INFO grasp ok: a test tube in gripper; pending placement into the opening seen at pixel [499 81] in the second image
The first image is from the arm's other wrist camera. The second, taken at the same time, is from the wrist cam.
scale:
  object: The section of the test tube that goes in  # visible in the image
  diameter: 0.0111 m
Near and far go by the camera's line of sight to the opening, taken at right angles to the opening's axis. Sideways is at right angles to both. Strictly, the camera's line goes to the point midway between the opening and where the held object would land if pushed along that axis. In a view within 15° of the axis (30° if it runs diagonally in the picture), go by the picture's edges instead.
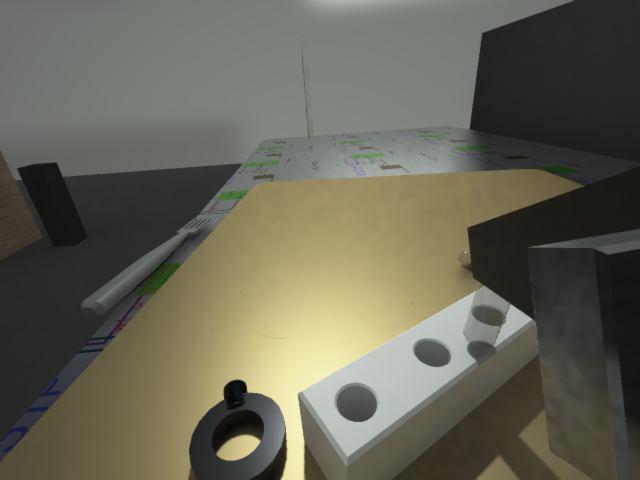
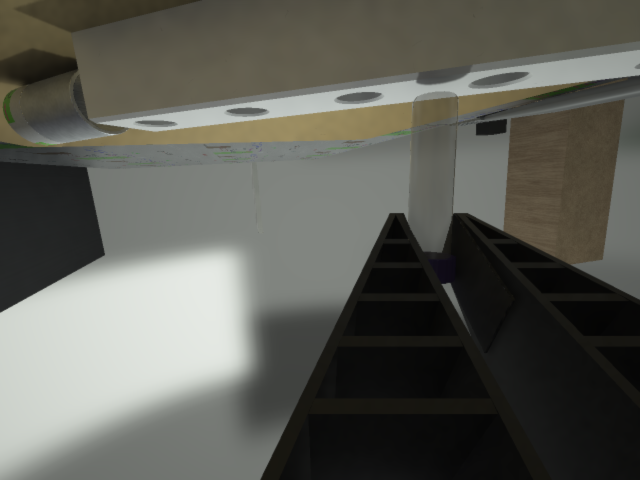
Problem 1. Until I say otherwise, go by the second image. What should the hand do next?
Tilt the test tube's rear end 6 degrees to the far side, pivoting on its leading end. Shift the test tube 15 mm right and 10 mm to the far side. Then push it straight in.
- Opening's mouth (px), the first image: (432, 351)
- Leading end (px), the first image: (478, 337)
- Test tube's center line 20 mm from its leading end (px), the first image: (493, 295)
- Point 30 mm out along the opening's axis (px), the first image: (440, 284)
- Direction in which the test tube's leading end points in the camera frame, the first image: [-0.02, 0.88, 0.48]
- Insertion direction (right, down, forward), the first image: [0.06, 0.90, 0.42]
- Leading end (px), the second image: (435, 98)
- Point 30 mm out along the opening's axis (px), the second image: (492, 198)
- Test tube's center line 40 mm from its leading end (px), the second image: (428, 254)
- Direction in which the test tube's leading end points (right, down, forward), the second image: [0.00, -0.99, -0.12]
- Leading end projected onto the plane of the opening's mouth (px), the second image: (435, 82)
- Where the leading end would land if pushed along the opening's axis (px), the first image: (476, 345)
